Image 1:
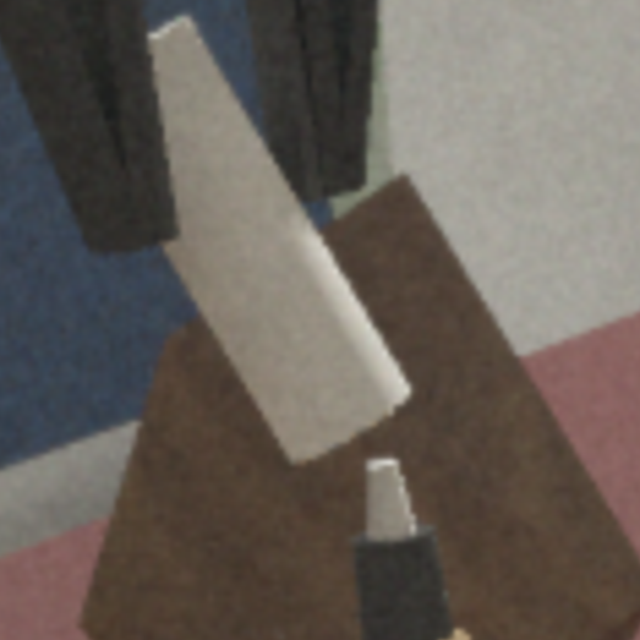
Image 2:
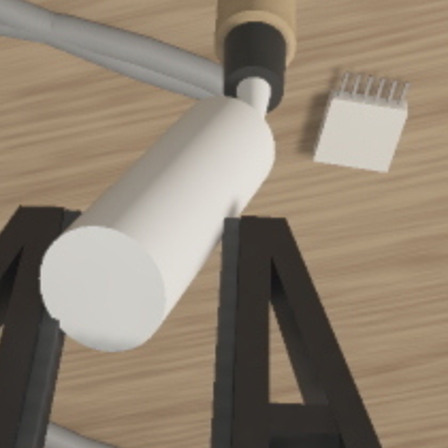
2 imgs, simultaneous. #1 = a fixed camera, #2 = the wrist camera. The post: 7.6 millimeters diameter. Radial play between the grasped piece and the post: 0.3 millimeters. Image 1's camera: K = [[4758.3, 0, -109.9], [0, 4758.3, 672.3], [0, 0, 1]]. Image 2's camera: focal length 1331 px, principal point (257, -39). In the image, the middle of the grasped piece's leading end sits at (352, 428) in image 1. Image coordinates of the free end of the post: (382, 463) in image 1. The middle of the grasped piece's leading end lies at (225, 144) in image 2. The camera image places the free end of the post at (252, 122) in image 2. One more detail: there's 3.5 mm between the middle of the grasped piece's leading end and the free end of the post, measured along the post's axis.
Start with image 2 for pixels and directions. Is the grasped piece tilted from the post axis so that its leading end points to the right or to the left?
right
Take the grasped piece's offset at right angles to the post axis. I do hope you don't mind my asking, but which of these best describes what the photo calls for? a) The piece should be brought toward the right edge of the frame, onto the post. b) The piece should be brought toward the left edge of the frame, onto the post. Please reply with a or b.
a
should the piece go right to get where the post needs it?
yes
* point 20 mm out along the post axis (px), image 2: (248, 248)
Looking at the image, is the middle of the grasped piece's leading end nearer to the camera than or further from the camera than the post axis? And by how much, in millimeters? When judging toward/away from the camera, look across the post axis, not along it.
further, 0.4 mm
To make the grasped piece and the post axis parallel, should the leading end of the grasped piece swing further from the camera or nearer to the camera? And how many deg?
nearer, 16.4 degrees
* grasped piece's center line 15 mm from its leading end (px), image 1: (255, 267)
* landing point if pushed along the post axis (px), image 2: (226, 124)
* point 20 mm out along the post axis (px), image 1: (345, 218)
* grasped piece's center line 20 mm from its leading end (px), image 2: (162, 218)
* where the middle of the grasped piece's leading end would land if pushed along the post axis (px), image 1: (359, 471)
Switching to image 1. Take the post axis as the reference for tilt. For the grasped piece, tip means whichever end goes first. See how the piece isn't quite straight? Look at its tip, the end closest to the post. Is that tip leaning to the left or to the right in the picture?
Right
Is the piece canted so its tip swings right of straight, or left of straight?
Right
